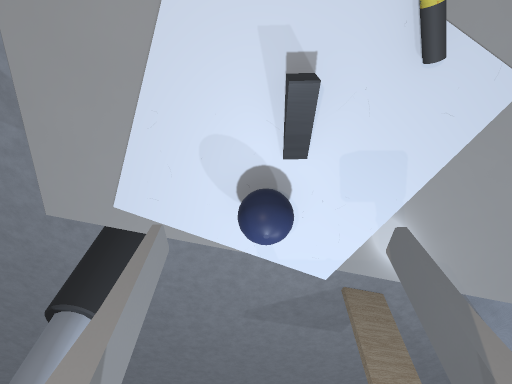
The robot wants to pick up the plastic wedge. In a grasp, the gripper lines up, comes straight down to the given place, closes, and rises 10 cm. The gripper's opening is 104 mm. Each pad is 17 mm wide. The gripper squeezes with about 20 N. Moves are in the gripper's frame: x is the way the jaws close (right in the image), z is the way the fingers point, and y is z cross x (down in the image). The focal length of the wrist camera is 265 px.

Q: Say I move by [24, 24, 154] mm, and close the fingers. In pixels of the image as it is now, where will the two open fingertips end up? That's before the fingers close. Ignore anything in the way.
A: [239, 142] and [344, 143]

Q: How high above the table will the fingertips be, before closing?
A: 3 mm

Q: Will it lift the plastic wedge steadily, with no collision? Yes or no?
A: Yes

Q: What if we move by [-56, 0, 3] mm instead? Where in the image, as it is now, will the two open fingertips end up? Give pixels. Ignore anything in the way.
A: [48, 231] and [268, 233]

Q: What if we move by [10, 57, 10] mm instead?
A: [204, 292] and [372, 294]

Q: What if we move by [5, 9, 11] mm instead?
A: [184, 234] and [386, 236]
